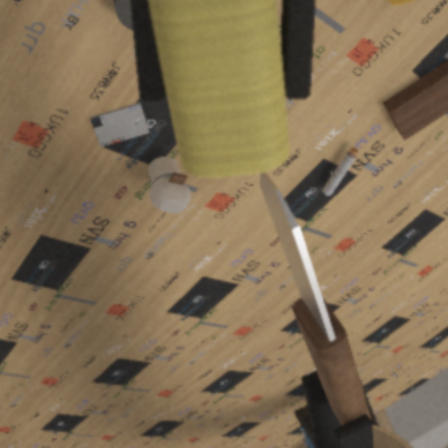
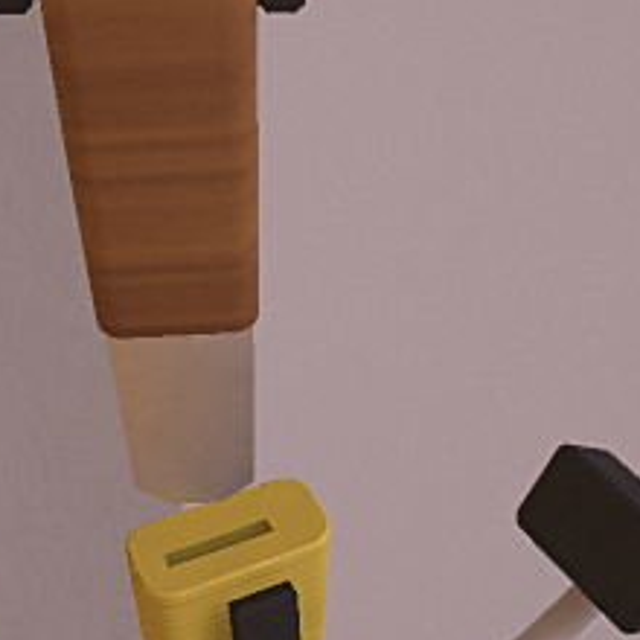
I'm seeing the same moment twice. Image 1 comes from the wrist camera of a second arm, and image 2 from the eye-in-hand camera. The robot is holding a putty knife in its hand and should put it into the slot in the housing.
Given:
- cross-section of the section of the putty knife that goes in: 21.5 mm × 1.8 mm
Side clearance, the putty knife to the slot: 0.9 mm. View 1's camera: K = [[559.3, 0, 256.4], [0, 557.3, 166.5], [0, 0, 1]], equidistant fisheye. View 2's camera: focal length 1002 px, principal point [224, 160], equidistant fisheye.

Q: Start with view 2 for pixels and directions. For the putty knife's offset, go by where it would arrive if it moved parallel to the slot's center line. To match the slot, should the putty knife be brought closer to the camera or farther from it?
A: Farther
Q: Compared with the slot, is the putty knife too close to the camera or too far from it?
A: Too close
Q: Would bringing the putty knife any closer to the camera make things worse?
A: Yes
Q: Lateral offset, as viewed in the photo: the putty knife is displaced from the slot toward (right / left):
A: Left
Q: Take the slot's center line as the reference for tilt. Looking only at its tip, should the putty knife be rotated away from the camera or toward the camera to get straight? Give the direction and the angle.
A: Toward the camera, 11°
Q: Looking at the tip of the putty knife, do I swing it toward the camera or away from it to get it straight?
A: Toward
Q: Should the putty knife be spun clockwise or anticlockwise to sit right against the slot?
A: anticlockwise
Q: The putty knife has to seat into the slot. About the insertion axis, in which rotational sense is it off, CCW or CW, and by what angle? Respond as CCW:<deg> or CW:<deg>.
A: CW:20
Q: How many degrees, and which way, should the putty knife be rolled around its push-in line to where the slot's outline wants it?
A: 20° counterclockwise.
